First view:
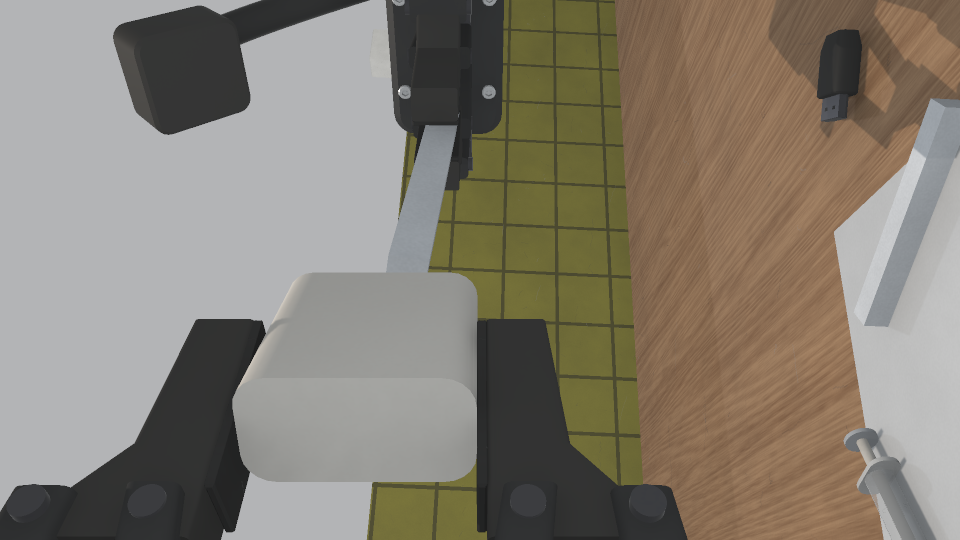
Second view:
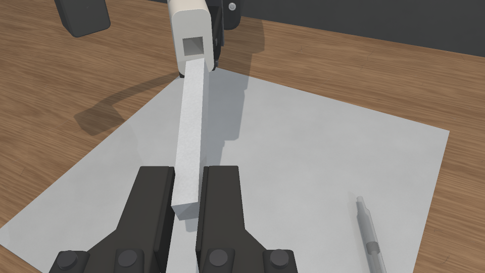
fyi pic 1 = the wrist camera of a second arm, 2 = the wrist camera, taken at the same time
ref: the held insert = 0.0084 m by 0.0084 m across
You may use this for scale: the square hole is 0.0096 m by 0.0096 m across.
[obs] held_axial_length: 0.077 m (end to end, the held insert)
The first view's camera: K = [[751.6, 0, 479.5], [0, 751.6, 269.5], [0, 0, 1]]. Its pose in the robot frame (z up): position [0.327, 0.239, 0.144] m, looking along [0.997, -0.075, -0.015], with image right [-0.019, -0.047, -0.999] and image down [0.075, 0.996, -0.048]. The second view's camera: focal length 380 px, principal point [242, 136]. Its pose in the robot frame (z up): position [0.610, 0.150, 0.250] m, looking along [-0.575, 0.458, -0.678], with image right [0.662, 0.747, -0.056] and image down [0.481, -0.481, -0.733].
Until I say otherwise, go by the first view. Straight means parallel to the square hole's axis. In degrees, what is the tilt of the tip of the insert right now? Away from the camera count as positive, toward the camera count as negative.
+10.5°
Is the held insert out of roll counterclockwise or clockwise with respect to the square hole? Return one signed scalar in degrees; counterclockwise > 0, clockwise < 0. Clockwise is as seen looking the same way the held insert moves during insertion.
10.6
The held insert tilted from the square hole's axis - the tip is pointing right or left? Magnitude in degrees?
Left, 0.9°
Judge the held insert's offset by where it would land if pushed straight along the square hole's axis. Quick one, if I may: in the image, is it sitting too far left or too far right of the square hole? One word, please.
right
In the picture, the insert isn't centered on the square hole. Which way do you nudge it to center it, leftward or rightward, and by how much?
Leftward, 1 mm
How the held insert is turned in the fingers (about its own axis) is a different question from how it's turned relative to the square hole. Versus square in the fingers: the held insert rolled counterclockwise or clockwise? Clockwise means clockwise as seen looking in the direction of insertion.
Counterclockwise
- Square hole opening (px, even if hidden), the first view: [391, 314]
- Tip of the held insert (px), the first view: [406, 274]
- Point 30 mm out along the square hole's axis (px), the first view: [405, 251]
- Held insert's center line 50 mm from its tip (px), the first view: [432, 165]
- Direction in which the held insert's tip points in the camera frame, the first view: [-0.06, 0.57, -0.82]
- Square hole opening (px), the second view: [193, 46]
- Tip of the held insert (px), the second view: [197, 67]
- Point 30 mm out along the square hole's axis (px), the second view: [202, 80]
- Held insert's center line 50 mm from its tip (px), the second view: [192, 147]
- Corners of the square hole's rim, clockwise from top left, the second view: [182, 38], [202, 36], [204, 54], [184, 56]
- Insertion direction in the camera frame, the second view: [-0.22, -0.65, 0.73]
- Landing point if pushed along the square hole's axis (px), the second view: [193, 49]
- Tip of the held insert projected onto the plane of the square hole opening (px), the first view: [398, 313]
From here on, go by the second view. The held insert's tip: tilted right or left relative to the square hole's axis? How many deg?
Right, 10.4°
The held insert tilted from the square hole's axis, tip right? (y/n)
Yes
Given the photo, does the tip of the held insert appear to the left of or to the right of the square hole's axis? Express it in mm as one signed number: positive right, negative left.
0
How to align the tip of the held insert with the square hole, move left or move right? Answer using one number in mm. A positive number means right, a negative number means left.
0
